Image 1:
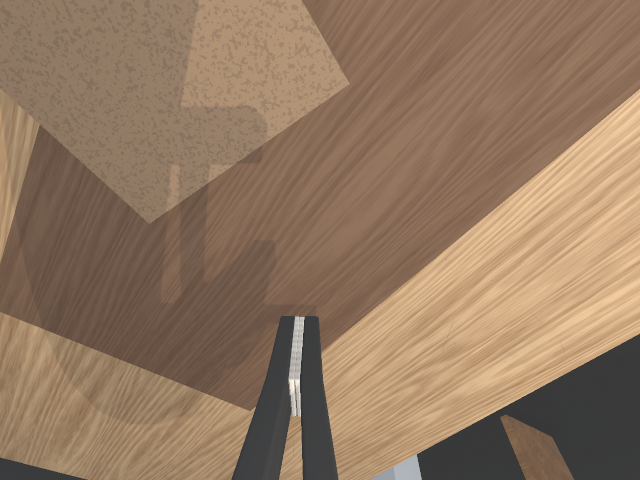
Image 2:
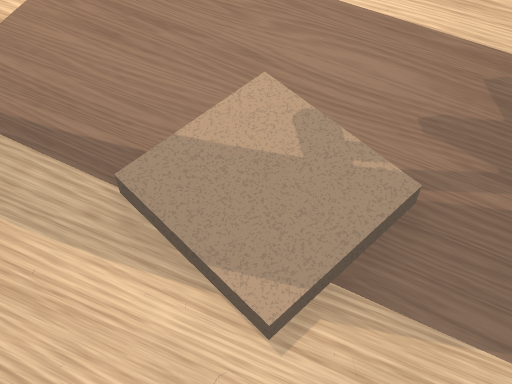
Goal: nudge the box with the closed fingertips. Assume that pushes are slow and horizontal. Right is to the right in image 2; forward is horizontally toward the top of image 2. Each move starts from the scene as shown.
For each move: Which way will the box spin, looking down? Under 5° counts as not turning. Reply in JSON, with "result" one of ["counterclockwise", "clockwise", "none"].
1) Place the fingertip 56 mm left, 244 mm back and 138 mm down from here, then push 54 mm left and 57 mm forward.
{"result": "clockwise"}
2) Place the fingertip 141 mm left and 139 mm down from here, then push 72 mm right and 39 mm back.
{"result": "clockwise"}
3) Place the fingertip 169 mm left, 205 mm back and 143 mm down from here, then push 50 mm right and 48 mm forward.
{"result": "none"}
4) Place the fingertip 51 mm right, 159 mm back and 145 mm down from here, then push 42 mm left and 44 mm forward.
{"result": "counterclockwise"}
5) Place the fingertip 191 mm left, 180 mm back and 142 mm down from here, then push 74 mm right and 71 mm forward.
{"result": "clockwise"}
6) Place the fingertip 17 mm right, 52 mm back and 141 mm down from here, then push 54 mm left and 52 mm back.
{"result": "clockwise"}
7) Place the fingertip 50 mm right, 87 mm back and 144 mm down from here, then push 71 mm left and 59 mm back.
{"result": "clockwise"}
